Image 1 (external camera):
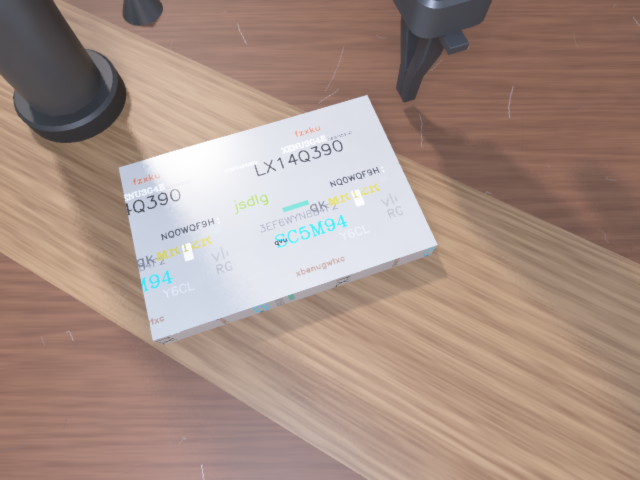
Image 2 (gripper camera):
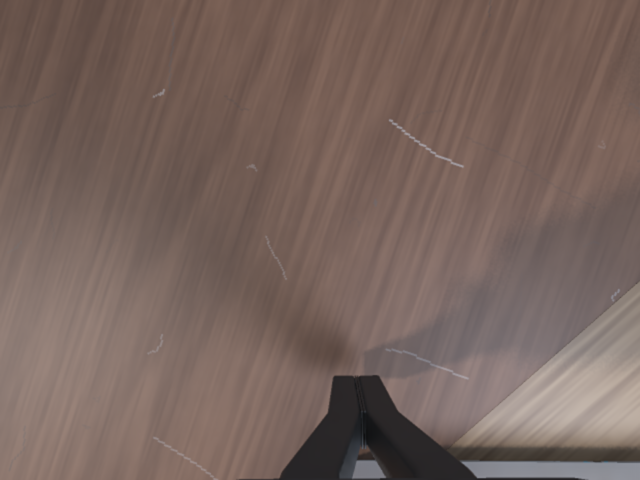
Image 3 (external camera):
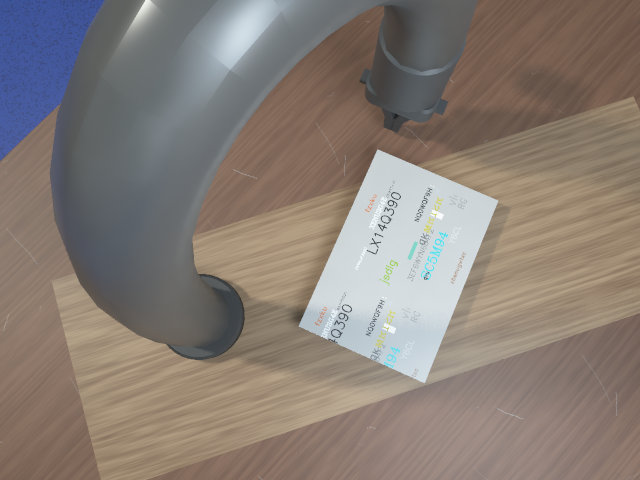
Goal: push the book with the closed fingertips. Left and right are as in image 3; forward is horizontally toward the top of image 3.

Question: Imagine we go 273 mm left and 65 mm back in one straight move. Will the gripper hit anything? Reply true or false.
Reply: false
